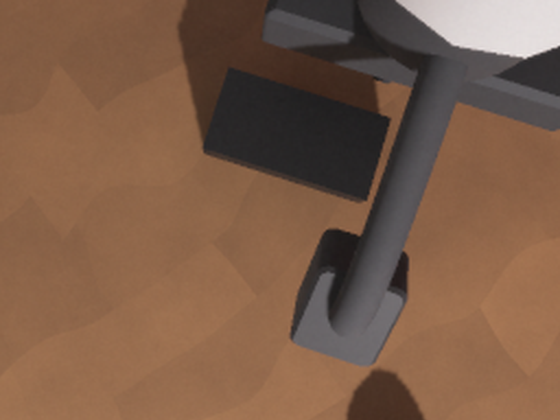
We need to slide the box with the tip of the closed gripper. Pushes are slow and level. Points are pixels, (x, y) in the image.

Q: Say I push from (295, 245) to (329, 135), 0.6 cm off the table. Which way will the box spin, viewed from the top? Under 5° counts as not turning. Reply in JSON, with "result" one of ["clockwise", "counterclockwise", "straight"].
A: {"result": "counterclockwise"}

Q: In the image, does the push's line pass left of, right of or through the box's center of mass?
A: Right of it

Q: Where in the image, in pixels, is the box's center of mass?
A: (295, 136)
